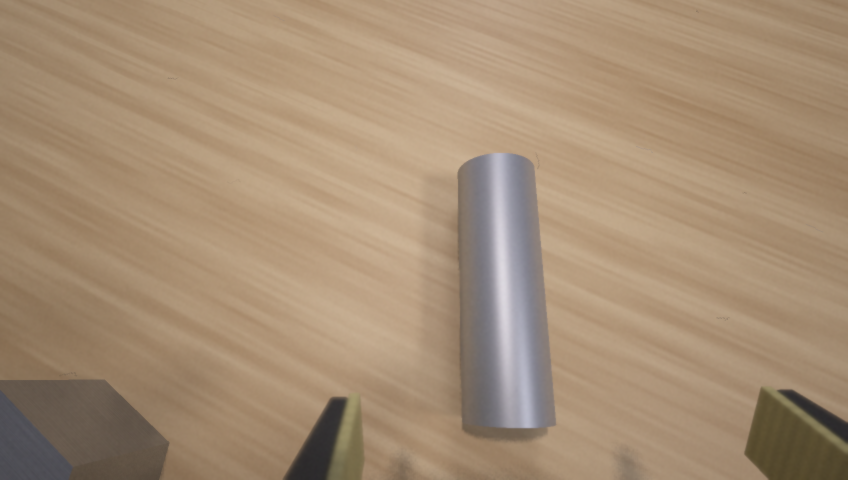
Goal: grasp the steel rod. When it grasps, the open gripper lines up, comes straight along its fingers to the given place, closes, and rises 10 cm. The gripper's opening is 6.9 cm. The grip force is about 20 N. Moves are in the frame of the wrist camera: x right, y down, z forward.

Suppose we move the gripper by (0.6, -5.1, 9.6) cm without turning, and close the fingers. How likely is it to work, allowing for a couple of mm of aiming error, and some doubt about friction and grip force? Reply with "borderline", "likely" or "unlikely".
borderline

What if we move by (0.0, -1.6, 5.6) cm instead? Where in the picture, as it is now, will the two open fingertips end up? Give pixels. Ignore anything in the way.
(389, 294) and (608, 290)
